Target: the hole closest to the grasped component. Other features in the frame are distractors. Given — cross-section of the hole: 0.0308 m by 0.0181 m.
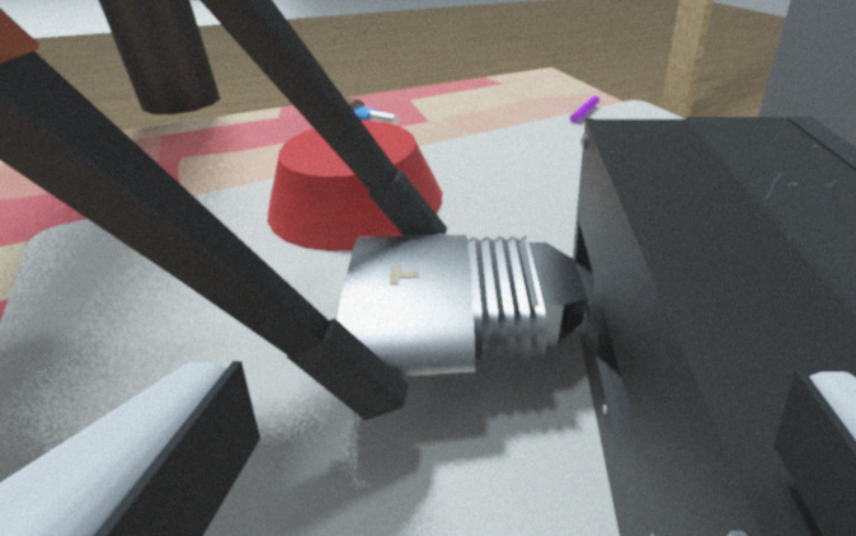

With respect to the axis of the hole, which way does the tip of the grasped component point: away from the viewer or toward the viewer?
Away
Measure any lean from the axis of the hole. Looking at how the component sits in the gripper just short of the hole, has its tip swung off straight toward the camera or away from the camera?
Its tip has swung 5° away from the camera.
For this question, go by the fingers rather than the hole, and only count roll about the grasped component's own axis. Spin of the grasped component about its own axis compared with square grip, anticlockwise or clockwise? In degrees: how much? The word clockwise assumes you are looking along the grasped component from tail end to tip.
Anticlockwise, 2°
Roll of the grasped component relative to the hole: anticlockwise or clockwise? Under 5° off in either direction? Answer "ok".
ok
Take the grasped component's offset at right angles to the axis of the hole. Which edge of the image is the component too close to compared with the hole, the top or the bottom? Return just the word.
bottom
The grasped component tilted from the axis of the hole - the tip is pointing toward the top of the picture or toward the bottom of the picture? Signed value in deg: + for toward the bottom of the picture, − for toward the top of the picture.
-1
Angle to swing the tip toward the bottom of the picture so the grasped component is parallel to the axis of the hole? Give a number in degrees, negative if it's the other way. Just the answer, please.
1
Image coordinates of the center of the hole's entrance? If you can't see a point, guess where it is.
(583, 269)
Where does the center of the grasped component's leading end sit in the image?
(578, 289)
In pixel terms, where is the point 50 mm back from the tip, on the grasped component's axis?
(420, 296)
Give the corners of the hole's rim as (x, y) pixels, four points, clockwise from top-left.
(578, 219), (594, 278), (588, 324), (574, 261)
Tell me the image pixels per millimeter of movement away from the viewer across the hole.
0.5
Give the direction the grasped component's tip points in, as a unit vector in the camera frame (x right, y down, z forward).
[0.99, -0.01, 0.16]
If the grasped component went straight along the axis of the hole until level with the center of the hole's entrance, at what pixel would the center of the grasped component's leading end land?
(583, 289)
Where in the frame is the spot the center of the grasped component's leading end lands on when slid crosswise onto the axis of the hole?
(578, 269)
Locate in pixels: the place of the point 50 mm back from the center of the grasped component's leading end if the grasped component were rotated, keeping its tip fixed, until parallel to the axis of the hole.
(421, 292)
